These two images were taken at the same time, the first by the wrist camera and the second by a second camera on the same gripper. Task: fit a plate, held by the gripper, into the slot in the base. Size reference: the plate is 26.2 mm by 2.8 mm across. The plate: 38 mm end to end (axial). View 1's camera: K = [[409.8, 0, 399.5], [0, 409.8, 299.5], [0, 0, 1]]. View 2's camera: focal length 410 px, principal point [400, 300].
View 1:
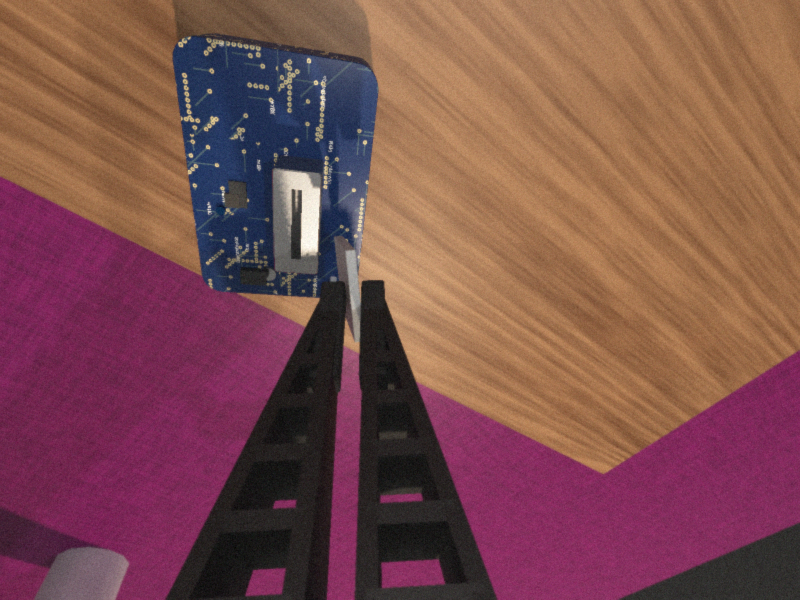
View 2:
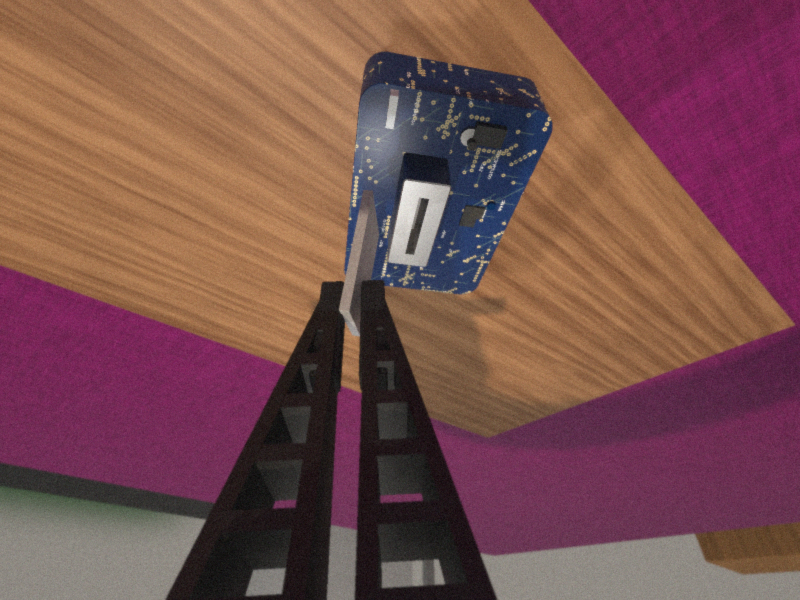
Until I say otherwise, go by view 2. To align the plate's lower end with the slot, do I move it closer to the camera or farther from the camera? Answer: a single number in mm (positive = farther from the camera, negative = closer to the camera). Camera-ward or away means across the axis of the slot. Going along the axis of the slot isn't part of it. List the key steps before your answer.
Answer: View 2: leading end at [372, 213], slot at [416, 228]
View 1: leading end at [341, 272], slot at [296, 226]
Let g be the gap along the axis, d the offset away from view 2's camera, and s the offset to the right in view 2
s ≈ -15.3 mm
In view 2 it looks -5.1 mm out along the axis: 0.66 g + 0.75 d + 0.06 s = -5.1
In view 1 it looks 11.8 mm out along the axis: 0.43 g - 0.85 d + 0.3 s = 11.8
Solving: g = 9.9 mm, d = -14.3 mm
Answer: +14.3
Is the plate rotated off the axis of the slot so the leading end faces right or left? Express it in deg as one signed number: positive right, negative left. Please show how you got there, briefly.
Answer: Leading end at [372, 213]
30 mm back along its center line: [355, 300]
If it were straight, that would be at [366, 283]
The difference has a component of 13.4 px left
At about 3.49 px/mm, that's 13.4 / 3.49 = 3.8 mm
Its tail end leans asin(3.8 / 30) = 7° that way, so its leading end points right
Answer: +7
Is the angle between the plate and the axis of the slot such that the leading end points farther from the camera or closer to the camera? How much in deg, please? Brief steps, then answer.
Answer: If it were straight, the plate would be seen about 39° from end-on
It's seen about 60° from end-on
Its tail end leans 60 - 39 = 21° farther from the camera, so its leading end points closer to the camera
Answer: 21 degrees closer
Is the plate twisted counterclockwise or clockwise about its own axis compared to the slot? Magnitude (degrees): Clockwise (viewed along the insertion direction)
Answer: 9 degrees counterclockwise
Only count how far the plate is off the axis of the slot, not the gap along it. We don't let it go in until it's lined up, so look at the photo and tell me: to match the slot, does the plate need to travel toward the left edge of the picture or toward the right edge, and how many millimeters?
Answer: Toward the right edge, 15.3 mm
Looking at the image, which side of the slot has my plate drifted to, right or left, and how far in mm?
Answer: Left, 15.3 mm
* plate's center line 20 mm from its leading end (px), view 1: [348, 284]
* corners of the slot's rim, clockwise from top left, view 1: [291, 188], [302, 190], [300, 259], [291, 258]
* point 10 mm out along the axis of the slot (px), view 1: [293, 238]
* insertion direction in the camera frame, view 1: [-0.11, -0.57, 0.82]
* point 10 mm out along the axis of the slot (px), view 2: [416, 247]
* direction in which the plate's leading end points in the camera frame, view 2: [0.14, -0.93, 0.33]
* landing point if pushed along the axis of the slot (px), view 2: [373, 194]
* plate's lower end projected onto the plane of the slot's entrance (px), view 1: [342, 259]
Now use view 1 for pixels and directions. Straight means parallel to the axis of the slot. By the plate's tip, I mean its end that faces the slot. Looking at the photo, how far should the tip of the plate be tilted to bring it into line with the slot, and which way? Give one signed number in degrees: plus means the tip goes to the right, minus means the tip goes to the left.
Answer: 3°
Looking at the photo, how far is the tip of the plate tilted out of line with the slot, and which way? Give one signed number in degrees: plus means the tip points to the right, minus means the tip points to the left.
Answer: -3°
